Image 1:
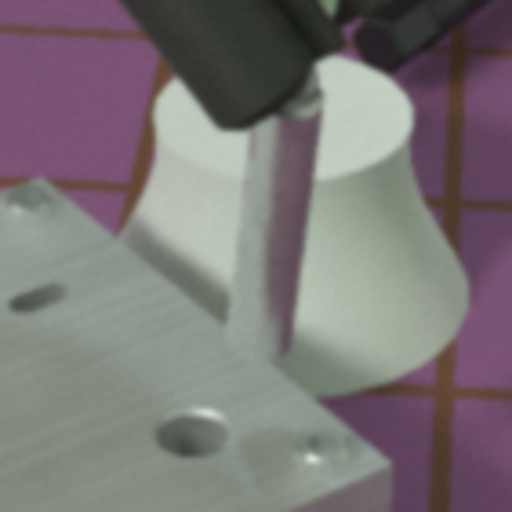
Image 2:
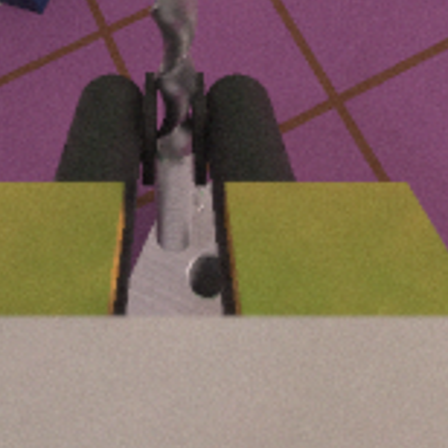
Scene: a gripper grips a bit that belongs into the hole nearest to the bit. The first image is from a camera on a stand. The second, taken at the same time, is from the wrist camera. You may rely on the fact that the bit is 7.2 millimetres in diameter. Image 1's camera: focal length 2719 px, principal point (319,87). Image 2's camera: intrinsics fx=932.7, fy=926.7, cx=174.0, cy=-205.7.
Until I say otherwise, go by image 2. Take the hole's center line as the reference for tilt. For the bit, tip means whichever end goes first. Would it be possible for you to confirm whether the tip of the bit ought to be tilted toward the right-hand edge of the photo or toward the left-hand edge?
It ought to be tilted toward the right-hand edge.

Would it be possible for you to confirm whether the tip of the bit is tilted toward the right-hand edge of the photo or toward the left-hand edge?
It is tilted toward the left-hand edge.

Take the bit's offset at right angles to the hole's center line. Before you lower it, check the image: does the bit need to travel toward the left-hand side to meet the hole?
No

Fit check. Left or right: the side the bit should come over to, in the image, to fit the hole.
Right

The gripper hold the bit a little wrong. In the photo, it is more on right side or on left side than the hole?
Left side

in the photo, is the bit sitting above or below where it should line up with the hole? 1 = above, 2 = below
1

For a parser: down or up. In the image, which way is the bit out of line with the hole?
up

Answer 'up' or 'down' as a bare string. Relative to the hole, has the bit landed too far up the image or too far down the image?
up

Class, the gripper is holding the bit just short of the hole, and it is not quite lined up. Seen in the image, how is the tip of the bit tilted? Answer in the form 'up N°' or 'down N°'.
down 9°

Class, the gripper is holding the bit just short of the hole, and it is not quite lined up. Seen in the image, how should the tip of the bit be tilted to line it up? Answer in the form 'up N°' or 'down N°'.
up 9°
